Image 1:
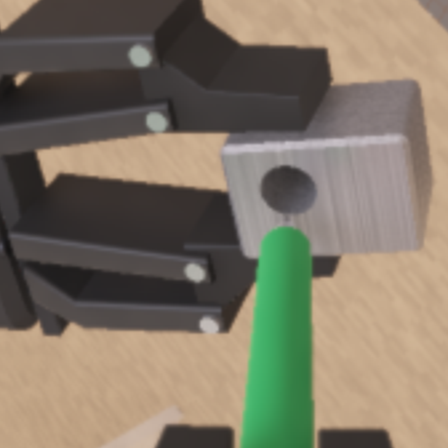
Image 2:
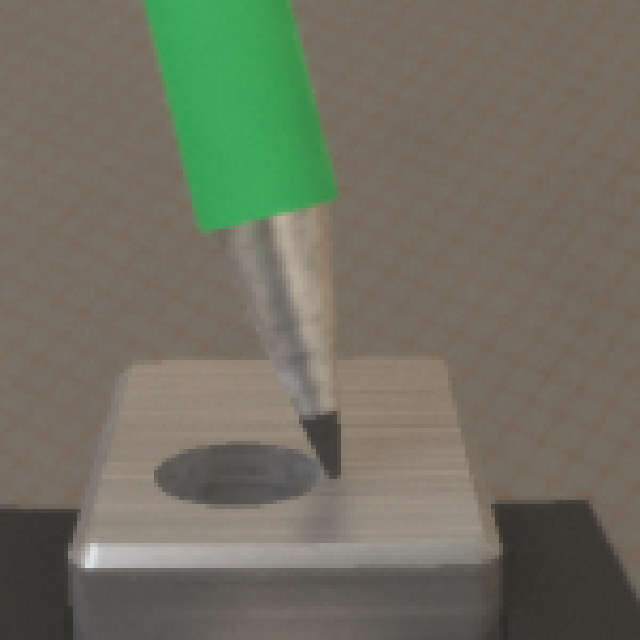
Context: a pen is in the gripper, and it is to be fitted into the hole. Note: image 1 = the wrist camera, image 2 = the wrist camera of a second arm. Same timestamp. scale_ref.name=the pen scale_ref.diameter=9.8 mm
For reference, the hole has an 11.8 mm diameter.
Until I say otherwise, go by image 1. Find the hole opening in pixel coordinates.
[288, 190]

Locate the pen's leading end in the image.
[286, 219]

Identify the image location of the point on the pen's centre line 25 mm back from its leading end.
[285, 261]

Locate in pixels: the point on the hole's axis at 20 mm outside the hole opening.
[268, 245]

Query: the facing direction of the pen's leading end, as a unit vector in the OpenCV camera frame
[0.03, -0.21, 0.98]

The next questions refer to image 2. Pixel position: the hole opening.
[238, 473]

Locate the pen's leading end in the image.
[335, 477]

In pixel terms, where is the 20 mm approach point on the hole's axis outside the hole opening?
[232, 197]

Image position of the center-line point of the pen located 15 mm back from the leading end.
[282, 268]

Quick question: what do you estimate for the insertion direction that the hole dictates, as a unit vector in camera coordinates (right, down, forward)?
[0.02, 0.99, 0.11]

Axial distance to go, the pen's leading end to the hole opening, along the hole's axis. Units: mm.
0 mm

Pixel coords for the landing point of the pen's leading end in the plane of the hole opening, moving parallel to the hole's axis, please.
[335, 480]

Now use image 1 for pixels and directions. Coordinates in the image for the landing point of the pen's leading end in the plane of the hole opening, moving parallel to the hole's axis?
[287, 218]

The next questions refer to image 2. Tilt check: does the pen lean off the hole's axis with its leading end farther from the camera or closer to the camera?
closer

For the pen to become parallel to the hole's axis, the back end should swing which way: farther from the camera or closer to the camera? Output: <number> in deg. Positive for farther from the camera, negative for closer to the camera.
-13

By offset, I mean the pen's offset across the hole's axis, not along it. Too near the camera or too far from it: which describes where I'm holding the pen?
Too near the camera.

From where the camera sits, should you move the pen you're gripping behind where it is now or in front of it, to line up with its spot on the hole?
Behind

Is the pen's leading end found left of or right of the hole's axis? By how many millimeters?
7 mm right

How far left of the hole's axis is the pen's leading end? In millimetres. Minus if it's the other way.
-7

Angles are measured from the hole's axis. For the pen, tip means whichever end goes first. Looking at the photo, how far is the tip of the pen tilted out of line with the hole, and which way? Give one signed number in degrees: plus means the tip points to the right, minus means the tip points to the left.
13°

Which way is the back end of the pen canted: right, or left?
It's canted left.
